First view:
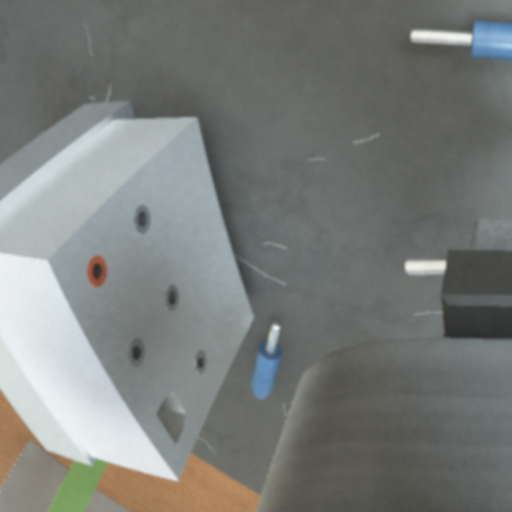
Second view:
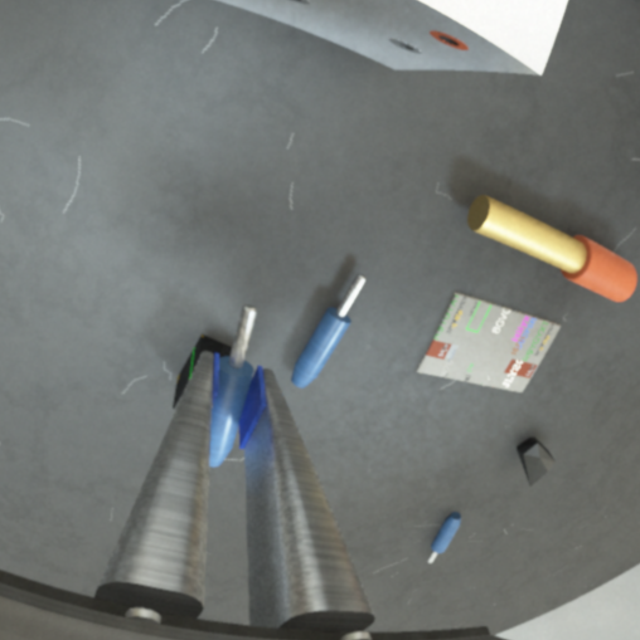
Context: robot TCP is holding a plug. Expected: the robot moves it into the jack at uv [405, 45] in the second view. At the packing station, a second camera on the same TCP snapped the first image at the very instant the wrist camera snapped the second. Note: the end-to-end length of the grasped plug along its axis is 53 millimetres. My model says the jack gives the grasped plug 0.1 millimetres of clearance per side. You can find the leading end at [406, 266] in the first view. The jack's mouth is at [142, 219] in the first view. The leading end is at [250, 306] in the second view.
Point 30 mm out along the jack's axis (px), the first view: [233, 224]
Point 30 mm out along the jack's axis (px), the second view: [358, 160]
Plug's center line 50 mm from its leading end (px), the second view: [212, 453]
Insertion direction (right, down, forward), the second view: [0.32, -0.84, -0.44]
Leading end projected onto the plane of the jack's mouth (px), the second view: [362, 25]
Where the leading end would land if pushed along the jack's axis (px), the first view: [154, 252]
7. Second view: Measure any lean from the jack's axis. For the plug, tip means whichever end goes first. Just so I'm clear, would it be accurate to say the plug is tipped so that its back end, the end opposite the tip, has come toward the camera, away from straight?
Yes
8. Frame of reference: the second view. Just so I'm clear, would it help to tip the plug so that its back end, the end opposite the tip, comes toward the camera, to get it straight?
No
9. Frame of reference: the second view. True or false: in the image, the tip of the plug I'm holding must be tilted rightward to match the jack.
True
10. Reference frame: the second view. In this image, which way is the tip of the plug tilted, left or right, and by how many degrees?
Left, 8 degrees
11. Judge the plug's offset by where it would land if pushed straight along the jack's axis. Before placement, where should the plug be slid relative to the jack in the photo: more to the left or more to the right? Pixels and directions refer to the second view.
It should be slid more to the right.
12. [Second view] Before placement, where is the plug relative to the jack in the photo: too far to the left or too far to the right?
It's too far to the left.
